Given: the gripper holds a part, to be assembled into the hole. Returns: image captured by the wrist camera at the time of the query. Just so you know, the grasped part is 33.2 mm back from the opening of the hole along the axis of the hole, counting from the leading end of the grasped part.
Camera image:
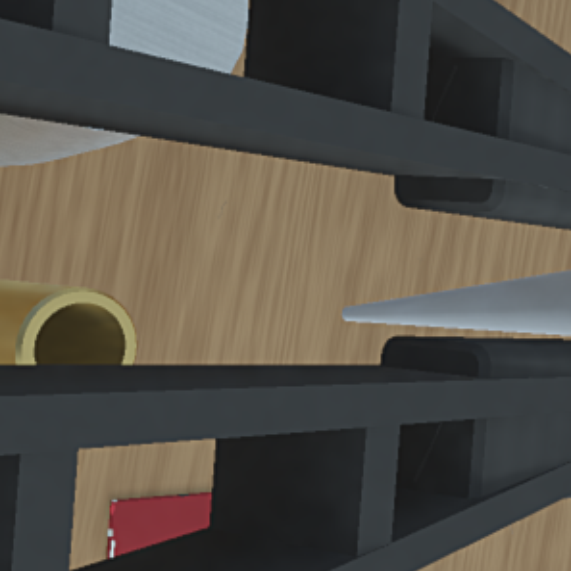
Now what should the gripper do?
Swing the part's back end 6° down in the image, pivoting on its tip. Shift the part 6 mm down in the image and 3 mm towards the camera. Then slide it straight in.

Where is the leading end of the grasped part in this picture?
(347, 313)

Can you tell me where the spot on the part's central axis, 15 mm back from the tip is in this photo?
(470, 307)

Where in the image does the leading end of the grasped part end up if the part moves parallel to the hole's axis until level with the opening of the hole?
(114, 291)

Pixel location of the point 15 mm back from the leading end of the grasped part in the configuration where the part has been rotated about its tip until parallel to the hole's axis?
(469, 325)
